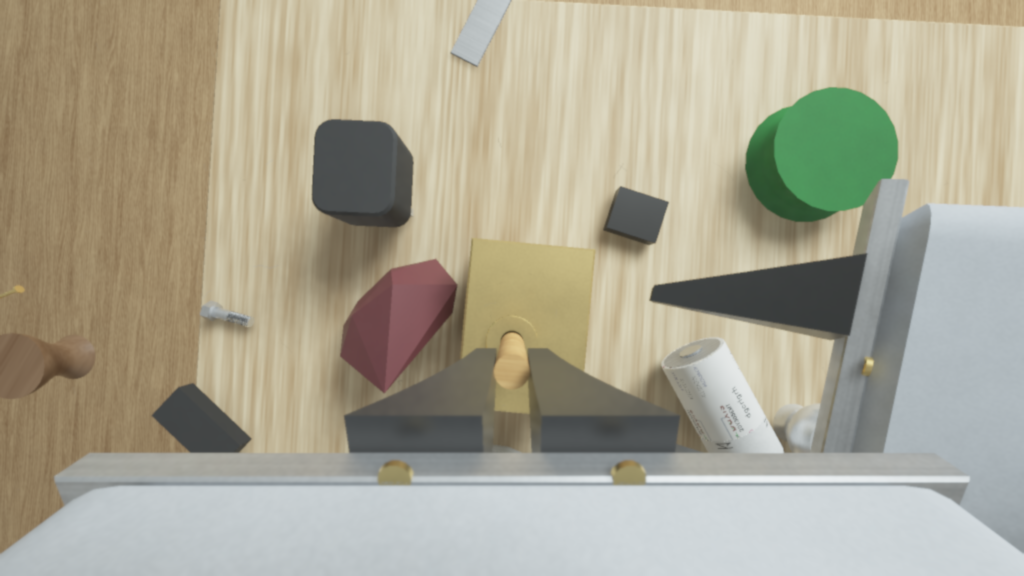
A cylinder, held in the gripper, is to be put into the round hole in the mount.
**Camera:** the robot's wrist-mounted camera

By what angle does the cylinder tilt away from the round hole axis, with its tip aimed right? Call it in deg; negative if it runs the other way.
0.0
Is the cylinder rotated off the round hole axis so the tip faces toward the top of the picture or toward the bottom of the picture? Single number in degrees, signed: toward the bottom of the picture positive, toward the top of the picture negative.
0.0
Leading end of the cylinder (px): (512, 344)
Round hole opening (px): (511, 342)
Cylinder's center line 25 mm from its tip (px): (511, 355)
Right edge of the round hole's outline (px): (523, 342)
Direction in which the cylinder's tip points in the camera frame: [0.00, 0.01, 1.00]
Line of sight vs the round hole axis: 7.2°
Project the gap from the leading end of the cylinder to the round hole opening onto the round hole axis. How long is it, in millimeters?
Hard to tell when looking along the axis: probably 2 to 19 mm. A look from the side would help.
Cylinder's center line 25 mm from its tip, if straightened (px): (512, 355)
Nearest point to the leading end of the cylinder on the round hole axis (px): (511, 344)
